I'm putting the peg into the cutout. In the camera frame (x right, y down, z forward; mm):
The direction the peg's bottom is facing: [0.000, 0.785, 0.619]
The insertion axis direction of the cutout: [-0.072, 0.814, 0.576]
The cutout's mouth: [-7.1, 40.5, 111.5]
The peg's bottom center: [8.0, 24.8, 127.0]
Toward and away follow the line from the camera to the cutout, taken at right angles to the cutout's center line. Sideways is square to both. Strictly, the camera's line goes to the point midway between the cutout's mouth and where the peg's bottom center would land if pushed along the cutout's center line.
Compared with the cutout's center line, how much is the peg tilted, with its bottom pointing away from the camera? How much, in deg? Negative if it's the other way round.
3.4
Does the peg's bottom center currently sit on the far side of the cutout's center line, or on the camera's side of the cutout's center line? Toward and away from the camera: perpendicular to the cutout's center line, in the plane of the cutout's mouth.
far side
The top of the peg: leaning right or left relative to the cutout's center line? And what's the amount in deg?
3.8 degrees left
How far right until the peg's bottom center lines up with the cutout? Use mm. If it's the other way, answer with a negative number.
-12.7
